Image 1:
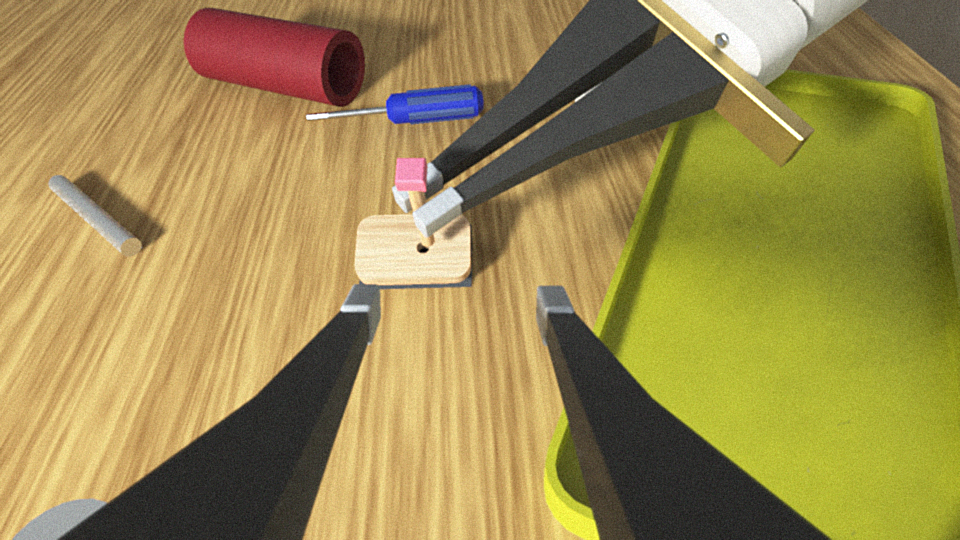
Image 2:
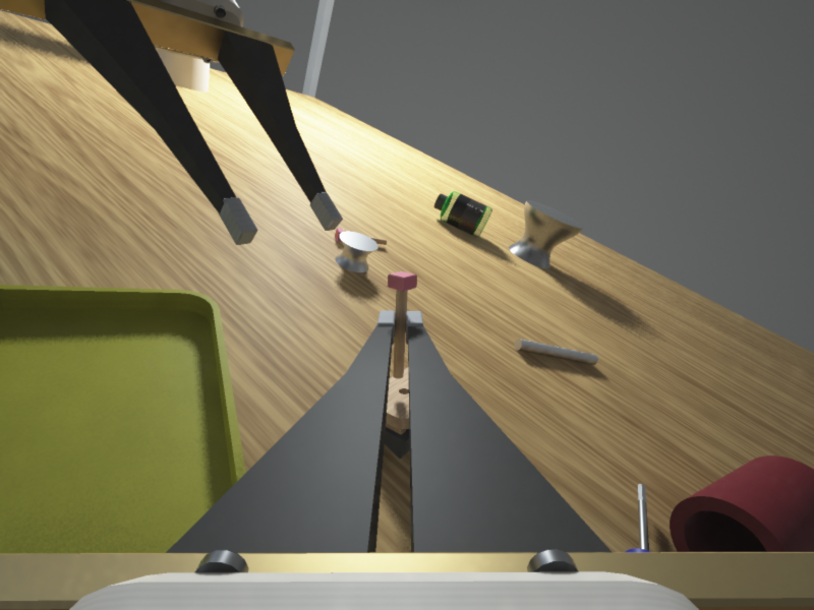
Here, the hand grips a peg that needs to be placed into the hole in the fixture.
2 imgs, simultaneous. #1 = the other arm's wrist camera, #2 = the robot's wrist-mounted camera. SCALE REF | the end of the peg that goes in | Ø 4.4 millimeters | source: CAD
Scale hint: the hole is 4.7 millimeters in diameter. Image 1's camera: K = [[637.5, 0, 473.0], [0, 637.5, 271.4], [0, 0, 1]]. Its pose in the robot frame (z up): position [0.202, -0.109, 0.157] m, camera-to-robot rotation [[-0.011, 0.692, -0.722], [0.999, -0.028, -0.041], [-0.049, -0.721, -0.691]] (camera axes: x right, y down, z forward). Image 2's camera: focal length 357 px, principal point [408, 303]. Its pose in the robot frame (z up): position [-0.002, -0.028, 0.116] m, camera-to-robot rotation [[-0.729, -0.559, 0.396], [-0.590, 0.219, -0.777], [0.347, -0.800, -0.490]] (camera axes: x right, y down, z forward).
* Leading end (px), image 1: [428, 240]
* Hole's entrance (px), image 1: [422, 247]
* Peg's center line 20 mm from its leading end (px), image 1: [420, 211]
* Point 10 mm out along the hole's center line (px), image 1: [419, 234]
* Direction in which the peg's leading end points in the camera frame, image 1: [0.05, 0.41, 0.91]
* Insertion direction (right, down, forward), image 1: [0.05, 0.41, 0.91]
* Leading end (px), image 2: [398, 376]
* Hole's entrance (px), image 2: [404, 391]
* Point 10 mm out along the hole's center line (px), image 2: [405, 370]
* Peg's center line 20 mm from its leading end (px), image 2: [400, 330]
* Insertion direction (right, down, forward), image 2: [-0.05, 0.95, 0.31]
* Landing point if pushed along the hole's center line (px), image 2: [397, 392]
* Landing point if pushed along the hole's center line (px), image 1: [430, 251]
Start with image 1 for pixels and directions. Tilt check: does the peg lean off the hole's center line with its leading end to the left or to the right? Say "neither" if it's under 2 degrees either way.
neither
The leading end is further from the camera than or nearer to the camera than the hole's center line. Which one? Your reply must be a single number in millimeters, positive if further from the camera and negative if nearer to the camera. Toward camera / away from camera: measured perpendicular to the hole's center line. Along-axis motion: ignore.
-2
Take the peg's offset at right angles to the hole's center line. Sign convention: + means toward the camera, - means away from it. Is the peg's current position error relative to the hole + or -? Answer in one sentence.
The error is +.
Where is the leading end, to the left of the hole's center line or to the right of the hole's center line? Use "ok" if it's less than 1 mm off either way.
Right
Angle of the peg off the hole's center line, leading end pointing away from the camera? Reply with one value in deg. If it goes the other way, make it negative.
0
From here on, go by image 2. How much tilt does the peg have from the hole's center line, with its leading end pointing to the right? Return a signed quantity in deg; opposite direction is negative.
0
